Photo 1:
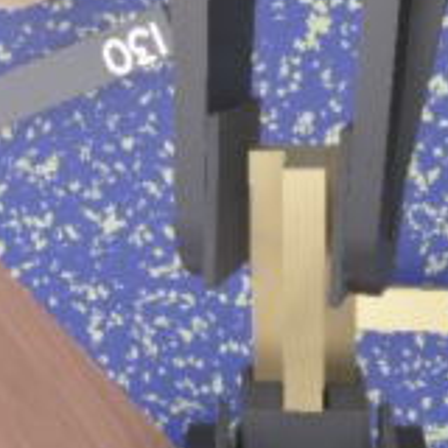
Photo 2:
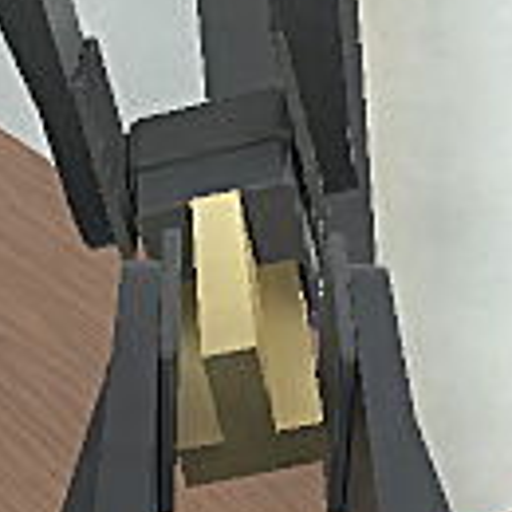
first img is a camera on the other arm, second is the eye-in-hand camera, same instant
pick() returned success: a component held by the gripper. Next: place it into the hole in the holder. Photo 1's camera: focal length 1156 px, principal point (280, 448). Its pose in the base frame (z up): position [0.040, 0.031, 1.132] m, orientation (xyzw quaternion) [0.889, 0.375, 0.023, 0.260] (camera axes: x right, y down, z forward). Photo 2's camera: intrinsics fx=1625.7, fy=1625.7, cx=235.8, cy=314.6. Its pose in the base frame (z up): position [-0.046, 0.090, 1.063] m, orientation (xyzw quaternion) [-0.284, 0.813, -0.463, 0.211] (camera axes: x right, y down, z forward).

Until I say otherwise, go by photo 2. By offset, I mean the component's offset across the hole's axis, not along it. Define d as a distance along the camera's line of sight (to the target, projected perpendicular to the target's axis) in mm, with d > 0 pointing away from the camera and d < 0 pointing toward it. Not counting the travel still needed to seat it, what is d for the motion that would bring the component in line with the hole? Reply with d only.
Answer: 2
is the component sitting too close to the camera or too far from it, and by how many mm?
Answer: too close to the camera, 2 mm
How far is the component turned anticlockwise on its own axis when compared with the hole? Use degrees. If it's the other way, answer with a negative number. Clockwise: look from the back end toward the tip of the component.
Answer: -2.2
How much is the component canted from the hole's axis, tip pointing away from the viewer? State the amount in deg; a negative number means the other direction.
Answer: 2.2
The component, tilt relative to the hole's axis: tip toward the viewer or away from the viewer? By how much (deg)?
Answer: Away, 2.2 degrees
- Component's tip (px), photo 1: (303, 389)
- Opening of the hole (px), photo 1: (304, 386)
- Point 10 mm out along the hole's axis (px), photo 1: (305, 326)
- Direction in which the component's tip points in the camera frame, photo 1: [0.01, 0.89, 0.45]
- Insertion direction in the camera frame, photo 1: [-0.02, 0.91, 0.42]
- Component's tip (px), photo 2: (227, 251)
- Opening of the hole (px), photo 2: (231, 264)
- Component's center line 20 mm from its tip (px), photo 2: (236, 335)
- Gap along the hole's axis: 0 mm
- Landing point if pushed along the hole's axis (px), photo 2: (227, 249)
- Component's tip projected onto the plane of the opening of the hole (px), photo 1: (303, 391)
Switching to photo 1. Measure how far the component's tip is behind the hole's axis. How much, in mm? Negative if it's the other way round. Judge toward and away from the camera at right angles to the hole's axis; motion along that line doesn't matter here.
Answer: -2
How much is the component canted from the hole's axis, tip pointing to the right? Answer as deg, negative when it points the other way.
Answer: 1.3
